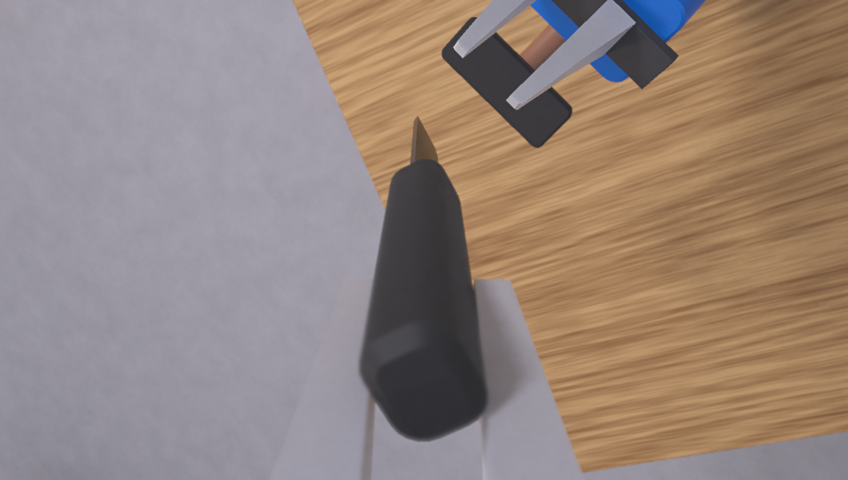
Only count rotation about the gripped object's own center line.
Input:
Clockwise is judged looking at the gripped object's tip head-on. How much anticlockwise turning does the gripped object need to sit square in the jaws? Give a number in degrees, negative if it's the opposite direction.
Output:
28

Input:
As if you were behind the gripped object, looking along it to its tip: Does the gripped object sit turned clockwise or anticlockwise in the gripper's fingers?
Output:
Anticlockwise

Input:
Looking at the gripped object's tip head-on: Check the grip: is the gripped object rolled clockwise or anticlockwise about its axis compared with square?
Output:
Clockwise

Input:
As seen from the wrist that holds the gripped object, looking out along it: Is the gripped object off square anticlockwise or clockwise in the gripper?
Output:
Anticlockwise
